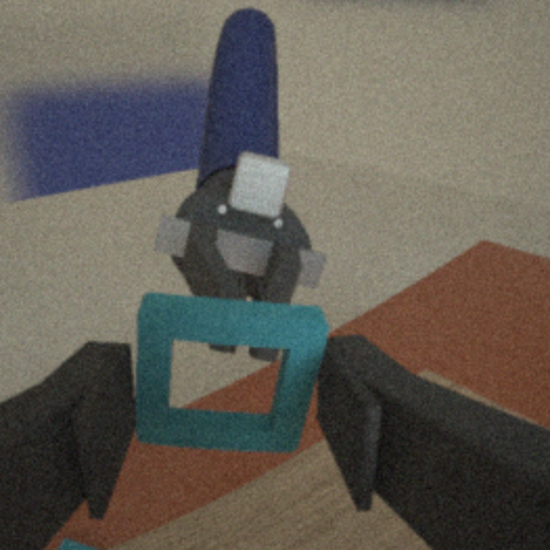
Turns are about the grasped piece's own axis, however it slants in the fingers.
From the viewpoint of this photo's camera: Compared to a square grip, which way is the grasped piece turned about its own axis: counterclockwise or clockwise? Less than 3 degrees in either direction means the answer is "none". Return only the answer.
Clockwise
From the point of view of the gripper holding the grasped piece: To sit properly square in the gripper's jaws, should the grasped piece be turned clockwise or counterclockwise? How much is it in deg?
Counterclockwise, 7 degrees
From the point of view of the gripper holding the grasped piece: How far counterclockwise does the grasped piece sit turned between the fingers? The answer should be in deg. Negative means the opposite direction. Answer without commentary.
-7
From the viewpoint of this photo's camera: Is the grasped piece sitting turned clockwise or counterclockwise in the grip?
Clockwise
